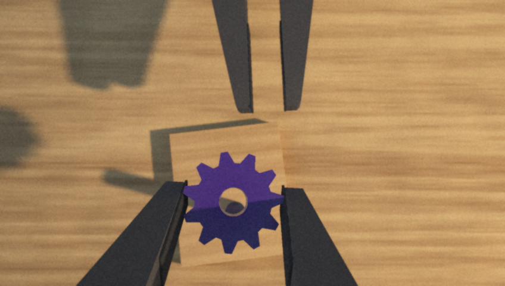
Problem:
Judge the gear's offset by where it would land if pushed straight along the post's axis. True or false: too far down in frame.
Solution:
False

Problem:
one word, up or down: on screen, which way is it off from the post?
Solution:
up

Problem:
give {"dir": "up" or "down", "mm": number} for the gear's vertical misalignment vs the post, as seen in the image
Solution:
{"dir": "up", "mm": 5}
